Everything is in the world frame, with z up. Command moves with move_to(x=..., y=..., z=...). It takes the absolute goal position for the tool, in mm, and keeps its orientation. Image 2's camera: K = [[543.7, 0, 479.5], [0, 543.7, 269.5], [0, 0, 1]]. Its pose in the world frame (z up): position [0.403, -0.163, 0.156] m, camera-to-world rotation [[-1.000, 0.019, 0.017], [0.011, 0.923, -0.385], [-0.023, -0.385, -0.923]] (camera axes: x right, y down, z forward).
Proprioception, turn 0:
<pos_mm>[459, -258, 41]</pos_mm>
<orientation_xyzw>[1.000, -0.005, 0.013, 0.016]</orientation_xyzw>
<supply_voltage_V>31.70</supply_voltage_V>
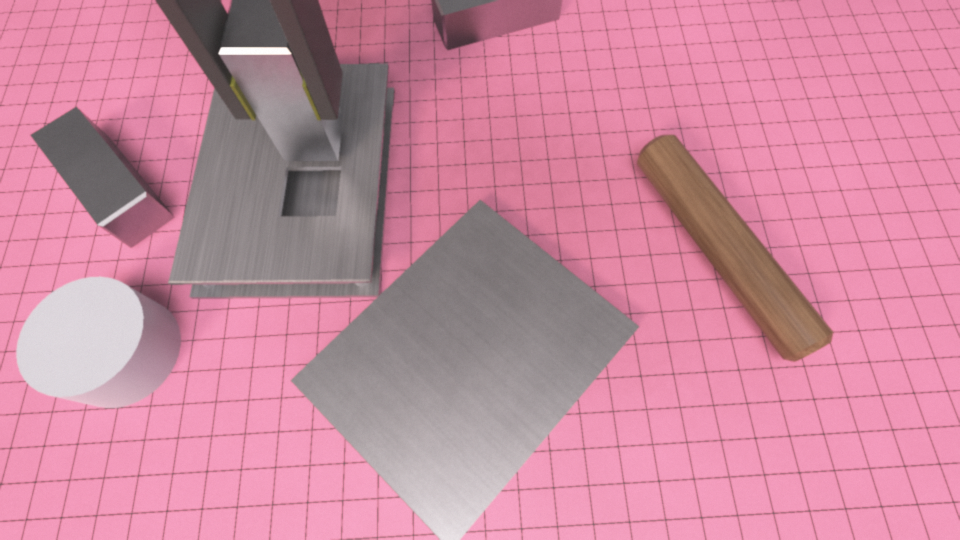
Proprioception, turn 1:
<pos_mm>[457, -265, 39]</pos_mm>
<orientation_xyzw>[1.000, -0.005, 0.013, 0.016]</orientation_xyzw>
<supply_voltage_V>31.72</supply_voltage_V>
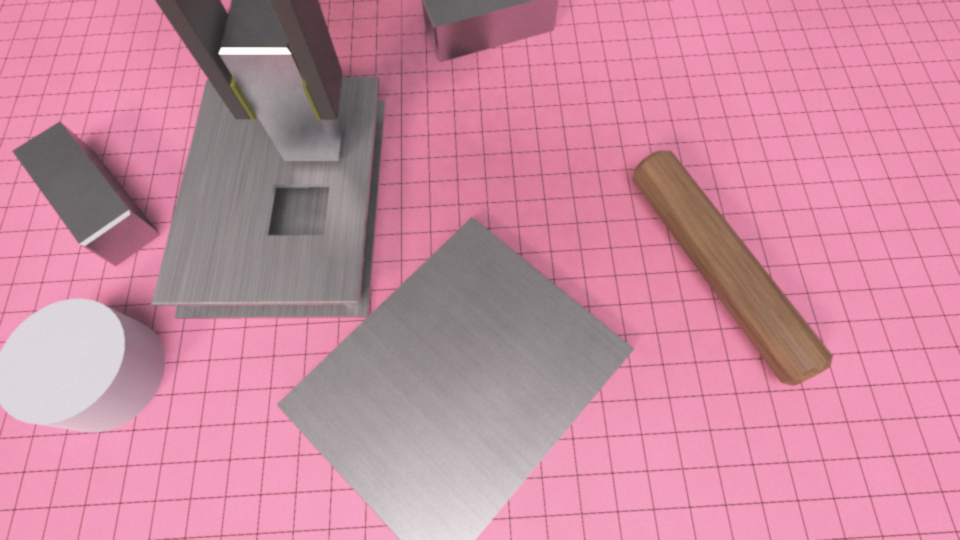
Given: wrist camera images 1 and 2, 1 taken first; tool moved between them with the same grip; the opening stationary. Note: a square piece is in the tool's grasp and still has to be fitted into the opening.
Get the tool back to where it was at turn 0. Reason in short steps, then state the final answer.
Now at [457, -265, 39]
Move by [2, 7, 2]
x: 457 + 2 = 459
y: -265 + 7 = -258
z: 39 + 2 = 41
Answer: move_to(x=459, y=-258, z=41)
